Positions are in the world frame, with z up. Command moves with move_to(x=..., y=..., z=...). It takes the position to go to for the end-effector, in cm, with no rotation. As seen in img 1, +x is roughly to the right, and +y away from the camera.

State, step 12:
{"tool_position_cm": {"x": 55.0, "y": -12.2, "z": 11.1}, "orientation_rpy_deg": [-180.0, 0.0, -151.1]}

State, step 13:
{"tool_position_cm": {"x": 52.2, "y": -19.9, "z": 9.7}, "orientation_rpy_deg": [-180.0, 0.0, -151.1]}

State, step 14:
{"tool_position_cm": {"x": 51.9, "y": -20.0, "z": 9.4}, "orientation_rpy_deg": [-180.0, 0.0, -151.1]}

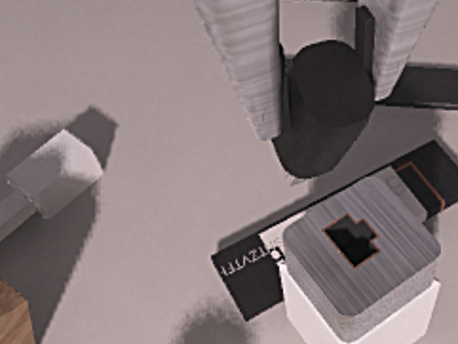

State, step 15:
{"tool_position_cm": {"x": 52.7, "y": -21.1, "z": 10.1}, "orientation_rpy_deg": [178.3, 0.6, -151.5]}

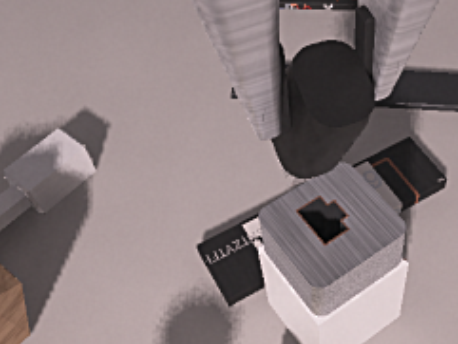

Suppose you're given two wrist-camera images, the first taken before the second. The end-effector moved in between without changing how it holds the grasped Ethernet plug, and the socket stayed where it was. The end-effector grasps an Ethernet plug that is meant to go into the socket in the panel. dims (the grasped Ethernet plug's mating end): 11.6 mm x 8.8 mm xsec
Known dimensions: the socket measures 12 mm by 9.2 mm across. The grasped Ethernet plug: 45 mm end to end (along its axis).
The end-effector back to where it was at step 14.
move_to(x=51.9, y=-20.0, z=9.4)

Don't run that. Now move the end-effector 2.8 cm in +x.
move_to(x=55.5, y=-21.1, z=10.1)
